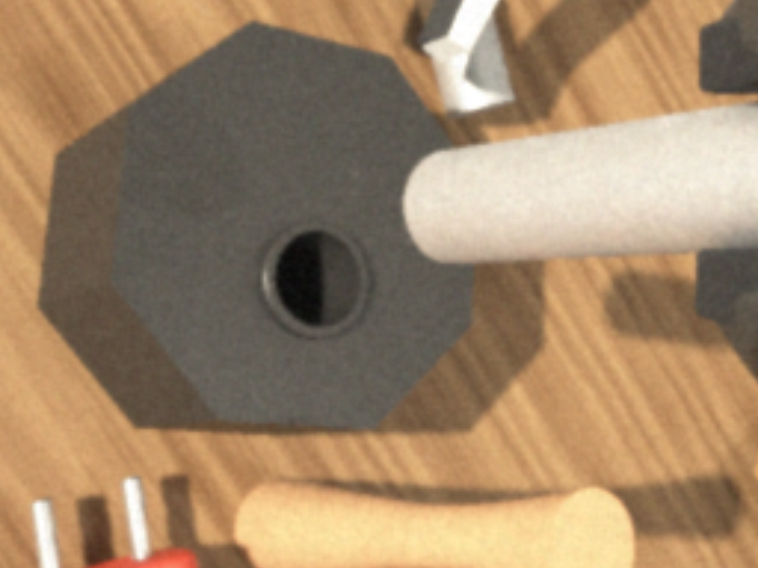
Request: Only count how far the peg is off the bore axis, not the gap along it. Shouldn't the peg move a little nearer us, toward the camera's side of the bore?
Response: No
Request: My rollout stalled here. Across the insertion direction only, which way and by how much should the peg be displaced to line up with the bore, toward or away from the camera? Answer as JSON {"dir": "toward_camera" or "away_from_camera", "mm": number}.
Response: {"dir": "away_from_camera", "mm": 4.8}
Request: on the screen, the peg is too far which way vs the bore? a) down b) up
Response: b
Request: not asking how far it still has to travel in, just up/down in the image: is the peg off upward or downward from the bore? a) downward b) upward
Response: b
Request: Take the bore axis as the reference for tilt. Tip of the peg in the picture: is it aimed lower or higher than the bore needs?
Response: higher
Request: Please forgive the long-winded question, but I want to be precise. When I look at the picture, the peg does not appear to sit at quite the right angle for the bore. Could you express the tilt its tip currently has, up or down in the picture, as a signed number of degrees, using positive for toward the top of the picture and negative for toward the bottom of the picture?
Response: +6.7°
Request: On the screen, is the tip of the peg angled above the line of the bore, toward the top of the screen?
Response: Yes
